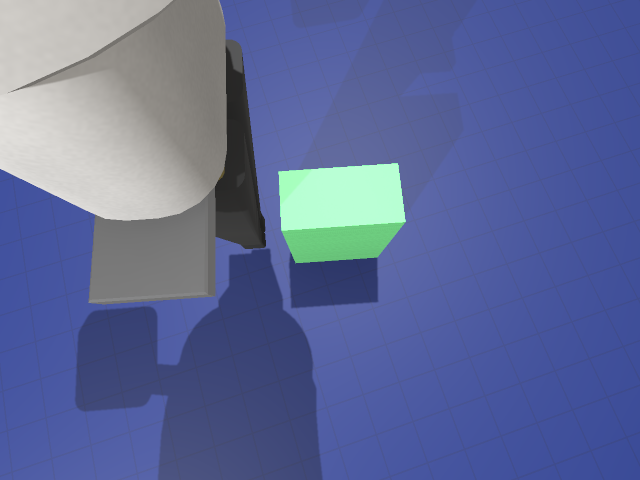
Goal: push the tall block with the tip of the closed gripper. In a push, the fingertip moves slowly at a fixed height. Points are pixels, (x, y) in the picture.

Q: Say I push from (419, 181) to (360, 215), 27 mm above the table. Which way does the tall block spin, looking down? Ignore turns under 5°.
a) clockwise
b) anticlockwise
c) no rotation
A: c
